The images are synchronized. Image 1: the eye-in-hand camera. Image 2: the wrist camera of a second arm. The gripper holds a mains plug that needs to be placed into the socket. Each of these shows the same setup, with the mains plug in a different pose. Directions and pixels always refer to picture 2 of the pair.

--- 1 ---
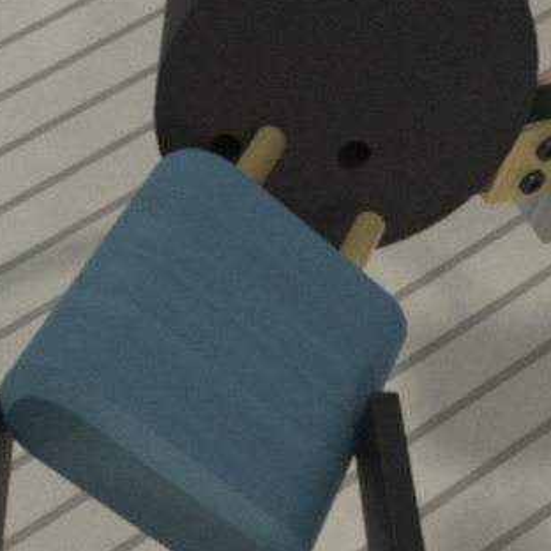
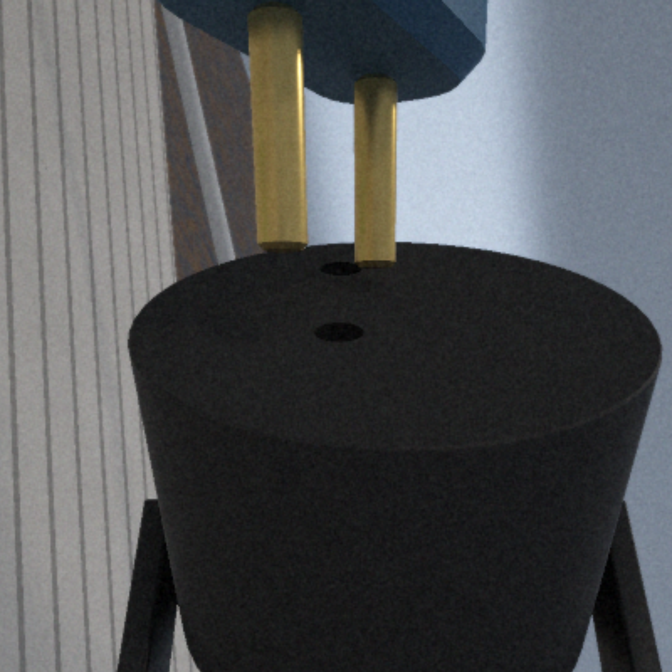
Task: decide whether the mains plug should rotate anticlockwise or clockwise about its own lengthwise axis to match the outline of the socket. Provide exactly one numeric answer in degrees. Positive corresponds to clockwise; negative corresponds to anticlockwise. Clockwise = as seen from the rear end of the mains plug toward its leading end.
-26.4
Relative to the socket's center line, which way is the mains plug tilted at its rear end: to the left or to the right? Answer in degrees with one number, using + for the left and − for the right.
0.1
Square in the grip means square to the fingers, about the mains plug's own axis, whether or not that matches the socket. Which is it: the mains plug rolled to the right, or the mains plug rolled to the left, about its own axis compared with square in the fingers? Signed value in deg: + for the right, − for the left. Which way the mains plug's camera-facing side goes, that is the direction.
-26.3
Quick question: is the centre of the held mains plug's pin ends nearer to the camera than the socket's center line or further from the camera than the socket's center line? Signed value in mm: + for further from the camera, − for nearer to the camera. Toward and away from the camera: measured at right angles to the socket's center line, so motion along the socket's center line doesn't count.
-4.9
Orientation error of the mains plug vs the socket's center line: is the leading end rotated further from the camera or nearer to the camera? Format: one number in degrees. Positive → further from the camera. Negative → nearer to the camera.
-21.8
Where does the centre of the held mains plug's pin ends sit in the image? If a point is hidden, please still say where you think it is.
(334, 259)
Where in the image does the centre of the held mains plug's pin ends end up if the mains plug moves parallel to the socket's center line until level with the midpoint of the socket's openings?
(334, 314)

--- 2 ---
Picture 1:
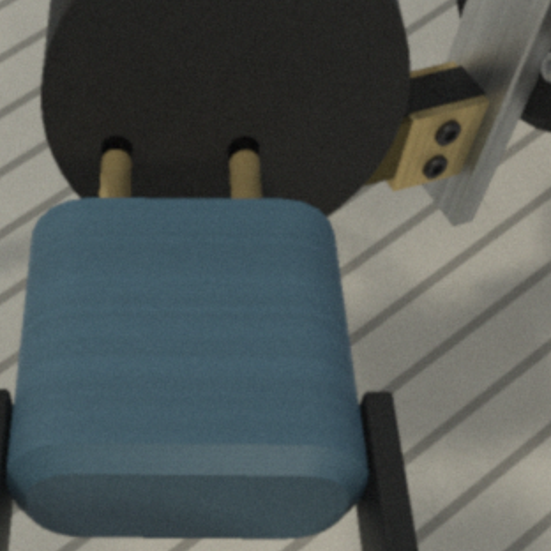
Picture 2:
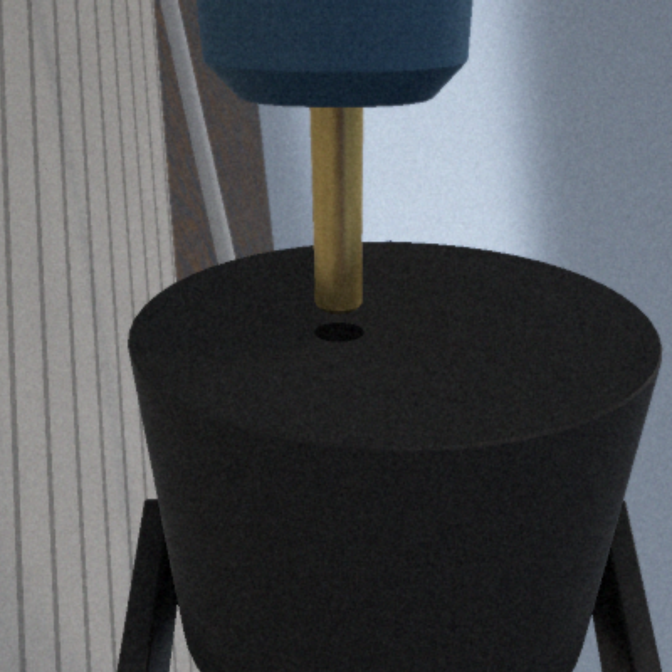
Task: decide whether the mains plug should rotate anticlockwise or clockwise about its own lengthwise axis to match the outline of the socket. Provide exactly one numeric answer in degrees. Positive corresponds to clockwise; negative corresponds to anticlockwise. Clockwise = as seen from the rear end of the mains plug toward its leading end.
0.0
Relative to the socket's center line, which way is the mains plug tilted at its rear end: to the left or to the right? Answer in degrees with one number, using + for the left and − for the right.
0.0
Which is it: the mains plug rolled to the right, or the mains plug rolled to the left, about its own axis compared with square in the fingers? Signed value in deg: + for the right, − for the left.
0.0
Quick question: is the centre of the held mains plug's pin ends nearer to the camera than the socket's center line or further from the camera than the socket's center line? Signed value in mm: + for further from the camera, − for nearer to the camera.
0.0
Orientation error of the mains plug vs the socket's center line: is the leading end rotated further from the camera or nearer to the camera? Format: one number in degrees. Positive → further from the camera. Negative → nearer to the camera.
0.0
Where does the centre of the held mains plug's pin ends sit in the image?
(339, 274)
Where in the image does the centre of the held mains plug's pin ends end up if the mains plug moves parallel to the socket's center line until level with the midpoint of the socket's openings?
(339, 297)

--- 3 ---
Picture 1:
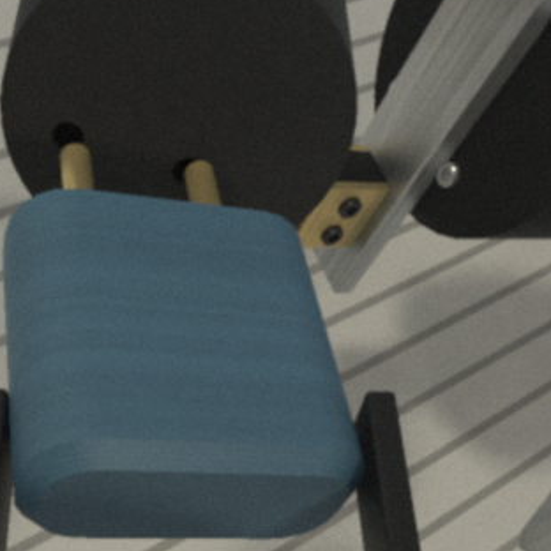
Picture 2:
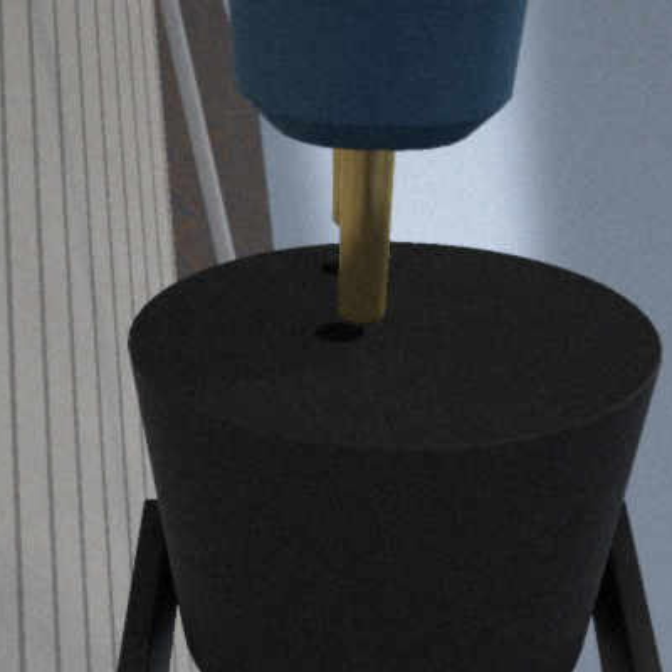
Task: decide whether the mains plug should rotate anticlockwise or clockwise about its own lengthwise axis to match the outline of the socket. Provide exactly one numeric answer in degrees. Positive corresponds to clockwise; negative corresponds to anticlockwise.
2.8
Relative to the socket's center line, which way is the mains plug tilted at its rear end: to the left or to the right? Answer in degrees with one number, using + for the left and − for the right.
-1.6
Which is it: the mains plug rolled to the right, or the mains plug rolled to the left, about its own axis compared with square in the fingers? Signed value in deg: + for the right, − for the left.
-14.0
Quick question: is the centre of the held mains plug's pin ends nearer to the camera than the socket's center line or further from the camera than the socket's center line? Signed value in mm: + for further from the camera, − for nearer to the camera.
-1.1
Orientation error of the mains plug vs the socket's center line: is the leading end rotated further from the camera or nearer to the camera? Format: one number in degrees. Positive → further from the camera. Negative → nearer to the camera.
9.5
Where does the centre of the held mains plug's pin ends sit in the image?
(356, 265)
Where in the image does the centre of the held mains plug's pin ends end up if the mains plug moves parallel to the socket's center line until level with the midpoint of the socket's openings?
(356, 301)

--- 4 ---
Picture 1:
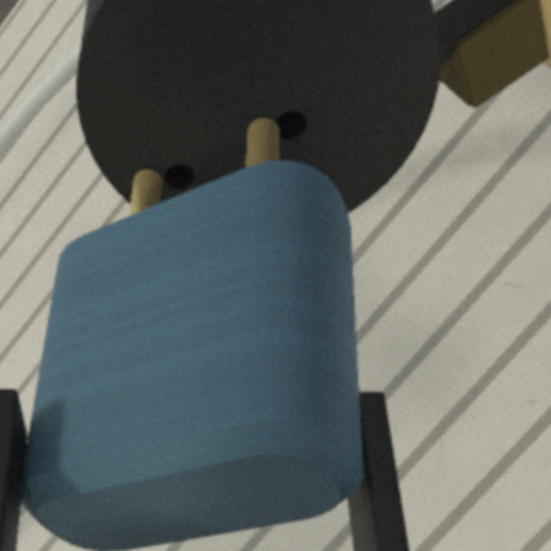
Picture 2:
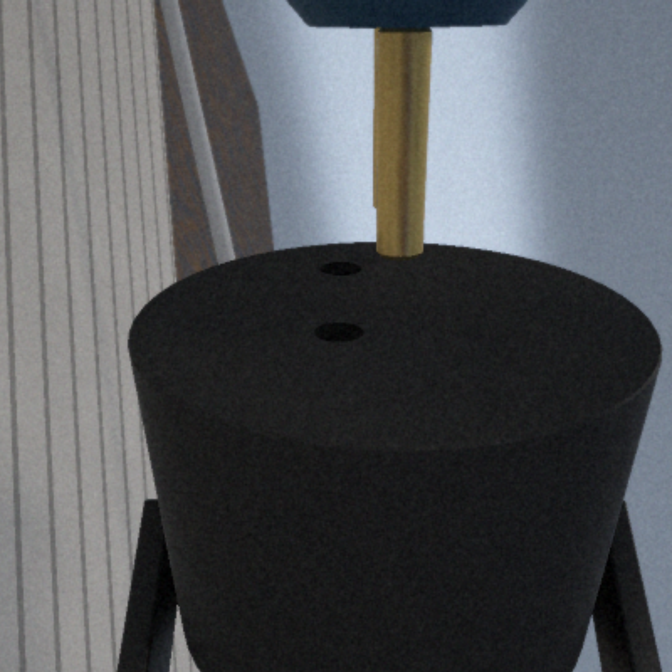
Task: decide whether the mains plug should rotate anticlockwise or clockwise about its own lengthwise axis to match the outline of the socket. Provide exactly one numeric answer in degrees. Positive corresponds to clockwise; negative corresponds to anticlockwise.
-0.4
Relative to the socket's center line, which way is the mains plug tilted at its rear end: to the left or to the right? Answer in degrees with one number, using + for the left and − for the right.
0.8
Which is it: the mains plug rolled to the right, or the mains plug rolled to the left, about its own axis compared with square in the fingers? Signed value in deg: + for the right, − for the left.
30.8
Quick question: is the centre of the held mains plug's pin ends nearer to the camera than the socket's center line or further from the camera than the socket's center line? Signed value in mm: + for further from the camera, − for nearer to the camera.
2.2
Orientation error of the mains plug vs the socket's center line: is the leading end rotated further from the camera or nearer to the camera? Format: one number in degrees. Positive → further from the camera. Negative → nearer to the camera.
-2.3
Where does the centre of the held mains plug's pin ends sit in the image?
(395, 231)
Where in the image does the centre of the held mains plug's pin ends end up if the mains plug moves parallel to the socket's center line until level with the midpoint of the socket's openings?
(393, 291)

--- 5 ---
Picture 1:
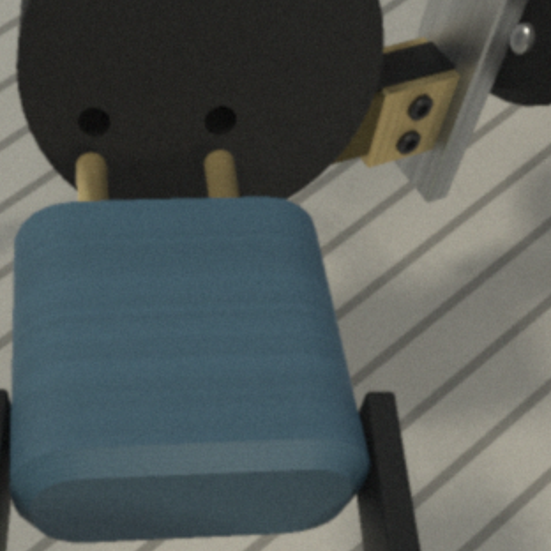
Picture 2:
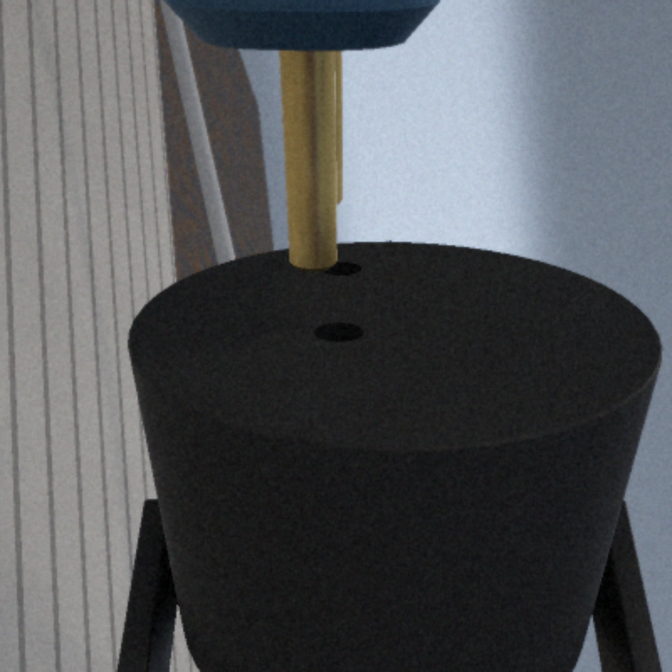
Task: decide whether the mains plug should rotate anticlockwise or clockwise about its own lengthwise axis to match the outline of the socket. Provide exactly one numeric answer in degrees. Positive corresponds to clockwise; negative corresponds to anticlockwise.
-1.1
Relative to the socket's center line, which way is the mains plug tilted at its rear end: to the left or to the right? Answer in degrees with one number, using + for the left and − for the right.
-0.1
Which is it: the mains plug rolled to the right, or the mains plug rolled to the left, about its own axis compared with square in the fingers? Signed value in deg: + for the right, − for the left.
-1.5
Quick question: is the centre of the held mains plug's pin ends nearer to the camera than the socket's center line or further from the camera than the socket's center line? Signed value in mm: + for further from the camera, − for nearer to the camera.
0.6
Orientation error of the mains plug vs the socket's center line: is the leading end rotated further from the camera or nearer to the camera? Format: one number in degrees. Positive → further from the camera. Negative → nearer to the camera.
2.2
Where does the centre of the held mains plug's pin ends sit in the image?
(318, 232)
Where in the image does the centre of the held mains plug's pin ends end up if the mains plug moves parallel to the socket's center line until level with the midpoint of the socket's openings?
(320, 295)

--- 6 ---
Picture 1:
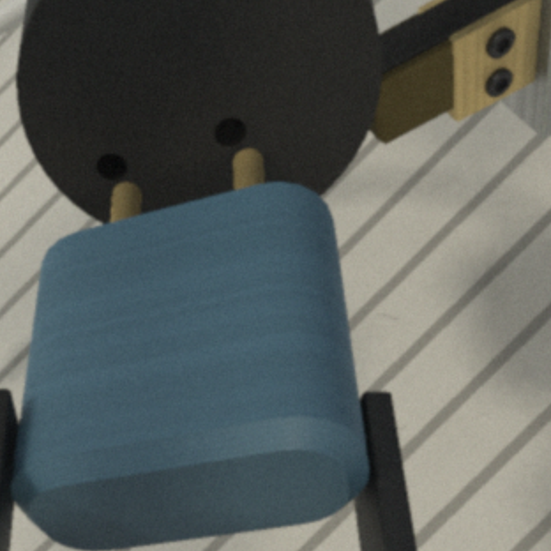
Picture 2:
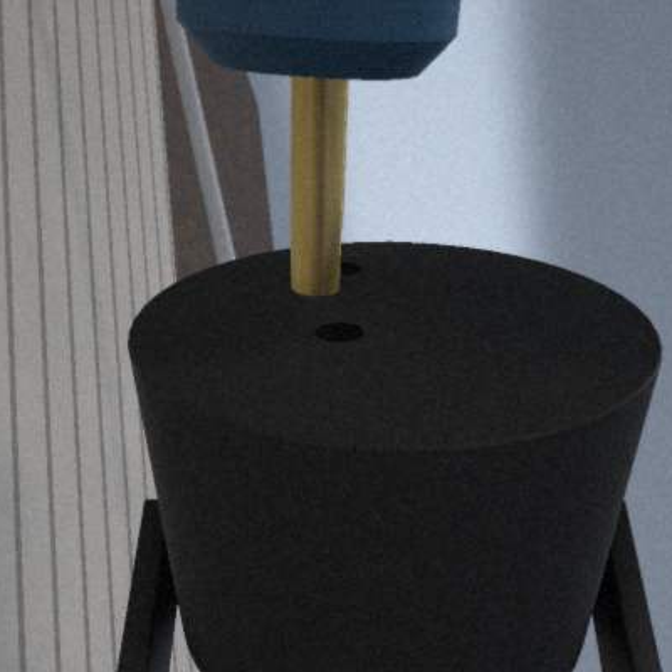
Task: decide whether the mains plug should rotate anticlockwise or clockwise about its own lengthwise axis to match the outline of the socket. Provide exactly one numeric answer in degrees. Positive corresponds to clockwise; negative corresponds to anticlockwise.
-0.7
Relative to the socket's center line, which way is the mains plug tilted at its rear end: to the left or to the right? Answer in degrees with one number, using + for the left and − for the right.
-2.8
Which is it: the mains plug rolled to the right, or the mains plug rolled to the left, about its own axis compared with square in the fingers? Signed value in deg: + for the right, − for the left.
18.4
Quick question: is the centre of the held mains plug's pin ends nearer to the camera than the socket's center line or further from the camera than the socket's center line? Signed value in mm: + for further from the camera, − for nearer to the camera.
-1.9
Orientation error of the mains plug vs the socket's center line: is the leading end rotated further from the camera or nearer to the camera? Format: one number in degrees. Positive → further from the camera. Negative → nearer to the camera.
0.1
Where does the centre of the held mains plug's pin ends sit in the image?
(319, 260)
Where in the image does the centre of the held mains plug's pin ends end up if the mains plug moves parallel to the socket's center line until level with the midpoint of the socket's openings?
(320, 304)
